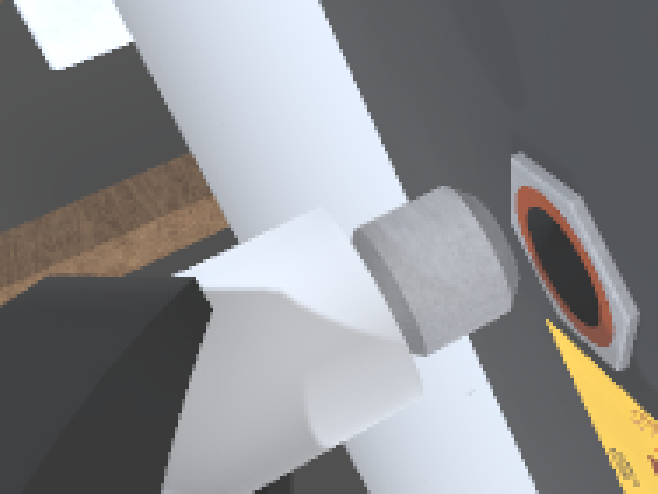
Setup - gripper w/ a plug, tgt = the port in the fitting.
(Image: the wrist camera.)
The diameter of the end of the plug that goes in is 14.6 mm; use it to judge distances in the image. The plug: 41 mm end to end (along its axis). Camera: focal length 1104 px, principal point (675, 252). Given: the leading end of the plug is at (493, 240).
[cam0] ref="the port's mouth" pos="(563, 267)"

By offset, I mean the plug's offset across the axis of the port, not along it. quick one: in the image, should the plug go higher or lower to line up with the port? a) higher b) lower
b
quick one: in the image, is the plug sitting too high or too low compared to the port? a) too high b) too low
a
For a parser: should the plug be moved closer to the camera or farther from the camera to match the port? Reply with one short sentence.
It should be moved farther from the camera.
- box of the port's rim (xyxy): [527, 205, 601, 327]
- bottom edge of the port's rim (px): (595, 327)
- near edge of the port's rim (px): (582, 259)
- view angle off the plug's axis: 76 degrees
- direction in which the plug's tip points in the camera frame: [0.81, -0.45, 0.37]
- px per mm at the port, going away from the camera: 2.6
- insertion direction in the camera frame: [0.81, -0.45, 0.37]
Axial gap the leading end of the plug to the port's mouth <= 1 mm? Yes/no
no
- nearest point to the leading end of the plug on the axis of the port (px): (512, 294)
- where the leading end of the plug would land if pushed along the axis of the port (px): (546, 212)
